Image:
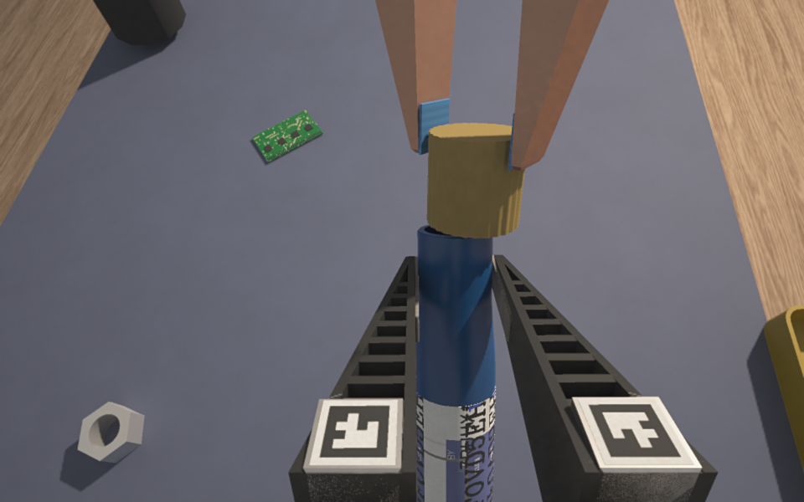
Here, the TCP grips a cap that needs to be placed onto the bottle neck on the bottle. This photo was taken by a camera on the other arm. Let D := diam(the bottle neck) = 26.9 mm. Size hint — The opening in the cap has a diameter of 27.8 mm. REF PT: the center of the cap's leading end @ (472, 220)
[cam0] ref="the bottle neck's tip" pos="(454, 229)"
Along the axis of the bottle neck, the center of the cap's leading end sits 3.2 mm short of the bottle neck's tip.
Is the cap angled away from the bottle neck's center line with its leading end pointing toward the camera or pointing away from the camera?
Away
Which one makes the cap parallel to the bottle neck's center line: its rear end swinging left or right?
Left
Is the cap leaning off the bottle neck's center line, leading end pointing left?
Yes
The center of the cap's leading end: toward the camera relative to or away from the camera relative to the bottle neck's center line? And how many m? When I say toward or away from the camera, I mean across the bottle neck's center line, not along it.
Toward, 0.0002 m
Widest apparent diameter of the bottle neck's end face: 73 px
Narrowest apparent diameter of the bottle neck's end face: 14 px
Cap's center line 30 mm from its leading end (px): (477, 134)
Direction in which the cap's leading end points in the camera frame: [0.00, 0.91, 0.42]
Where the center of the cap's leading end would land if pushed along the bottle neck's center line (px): (472, 229)
